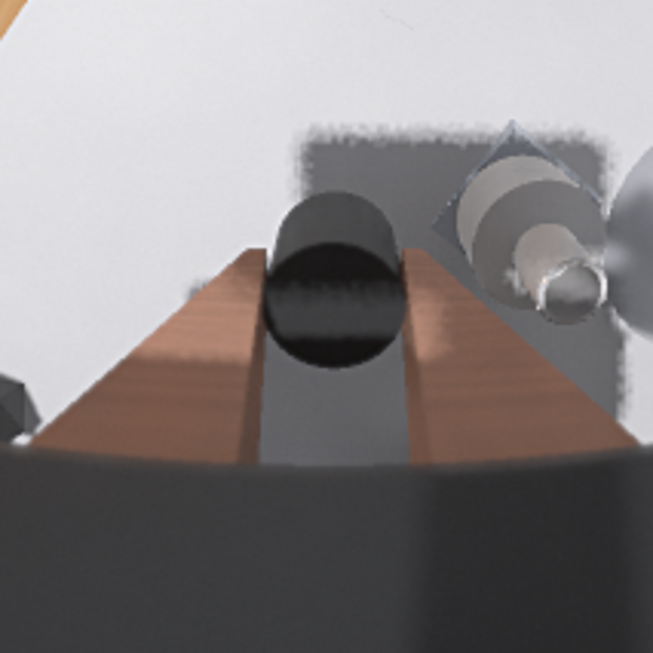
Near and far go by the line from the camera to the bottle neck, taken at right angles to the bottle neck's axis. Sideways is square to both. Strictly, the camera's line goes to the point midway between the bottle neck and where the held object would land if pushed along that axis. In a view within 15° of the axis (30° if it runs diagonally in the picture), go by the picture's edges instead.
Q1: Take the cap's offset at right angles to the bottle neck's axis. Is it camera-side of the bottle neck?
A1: Yes.
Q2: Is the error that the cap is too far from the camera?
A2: No
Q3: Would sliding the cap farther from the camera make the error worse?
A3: No
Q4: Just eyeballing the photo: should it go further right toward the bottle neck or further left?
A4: It should go further right.
